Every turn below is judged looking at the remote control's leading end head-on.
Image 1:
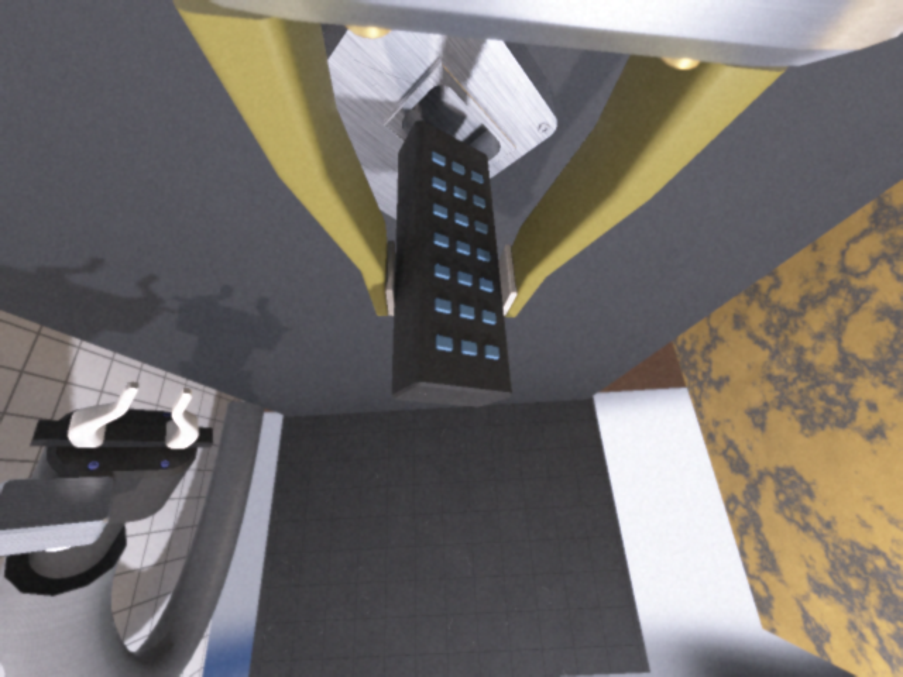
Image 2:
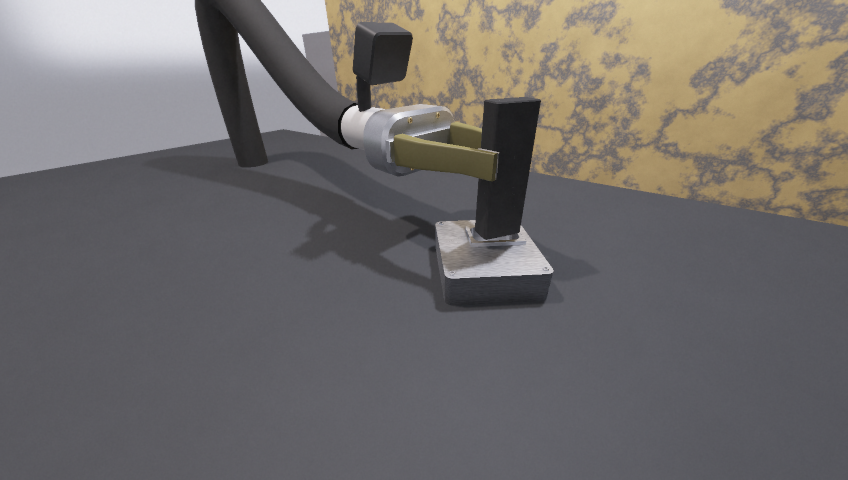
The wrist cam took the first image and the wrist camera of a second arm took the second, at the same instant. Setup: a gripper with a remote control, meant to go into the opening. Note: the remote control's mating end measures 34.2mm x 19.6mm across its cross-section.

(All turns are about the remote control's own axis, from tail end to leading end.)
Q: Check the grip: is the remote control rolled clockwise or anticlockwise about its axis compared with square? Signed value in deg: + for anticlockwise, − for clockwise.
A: 26
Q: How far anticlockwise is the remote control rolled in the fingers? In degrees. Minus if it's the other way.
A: 26
